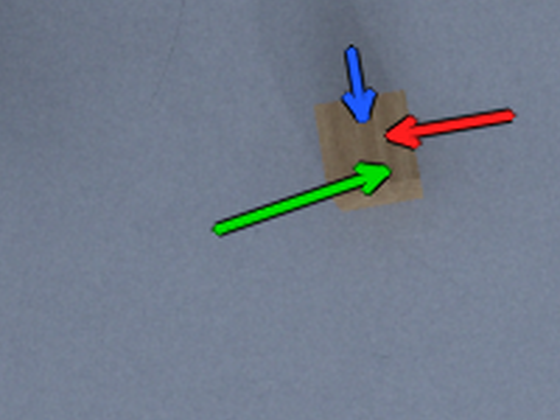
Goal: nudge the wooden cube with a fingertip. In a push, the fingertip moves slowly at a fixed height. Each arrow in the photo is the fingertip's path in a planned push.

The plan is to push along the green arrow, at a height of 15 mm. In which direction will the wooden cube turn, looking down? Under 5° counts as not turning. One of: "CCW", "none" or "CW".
CCW
